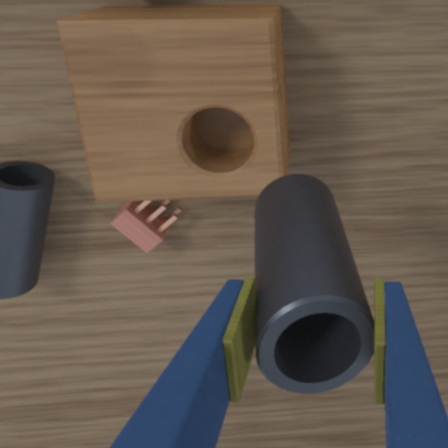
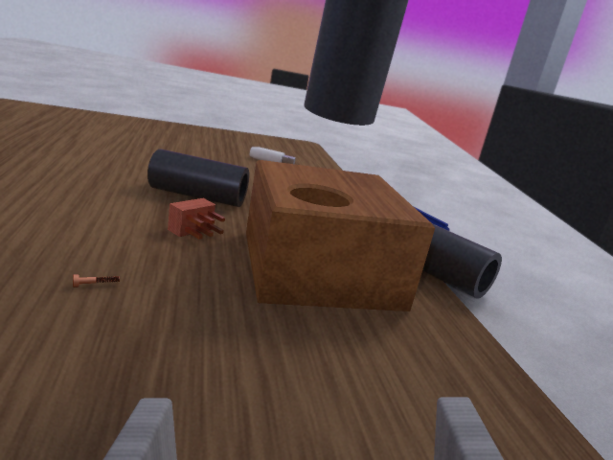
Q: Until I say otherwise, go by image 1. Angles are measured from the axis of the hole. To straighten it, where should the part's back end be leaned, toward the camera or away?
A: It should be leaned away from the camera.
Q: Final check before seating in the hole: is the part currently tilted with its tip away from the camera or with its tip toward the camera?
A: It is tilted with its tip 3° away from the camera.
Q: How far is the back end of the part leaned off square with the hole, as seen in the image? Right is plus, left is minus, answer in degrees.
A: 7°
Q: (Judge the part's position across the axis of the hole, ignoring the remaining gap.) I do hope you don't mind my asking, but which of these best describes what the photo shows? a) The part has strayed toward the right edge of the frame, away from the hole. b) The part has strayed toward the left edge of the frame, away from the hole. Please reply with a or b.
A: a
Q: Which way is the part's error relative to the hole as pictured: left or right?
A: Right
